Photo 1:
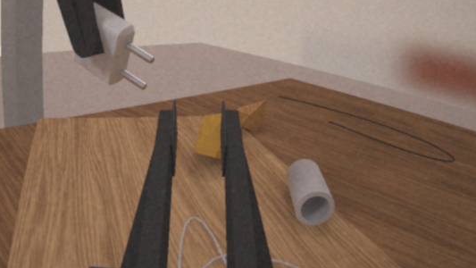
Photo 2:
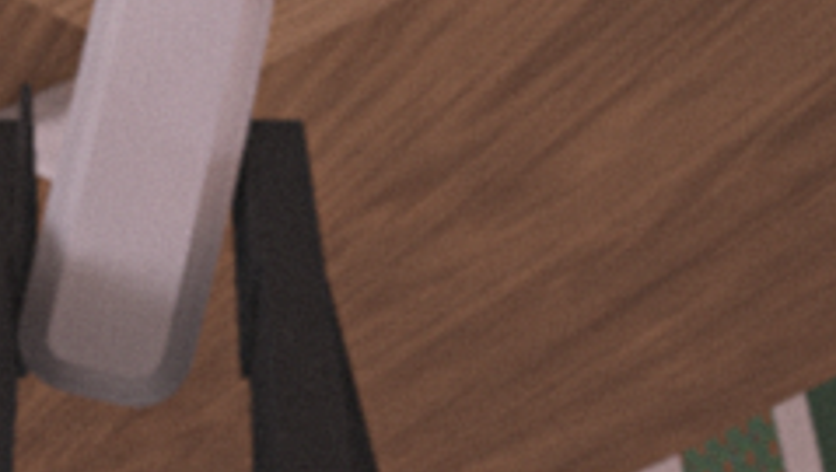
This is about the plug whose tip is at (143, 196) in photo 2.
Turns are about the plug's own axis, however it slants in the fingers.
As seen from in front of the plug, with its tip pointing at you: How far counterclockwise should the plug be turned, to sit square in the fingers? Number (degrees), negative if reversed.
-13
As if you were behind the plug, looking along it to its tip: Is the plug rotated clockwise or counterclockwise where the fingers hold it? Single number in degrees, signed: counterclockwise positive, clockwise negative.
-13
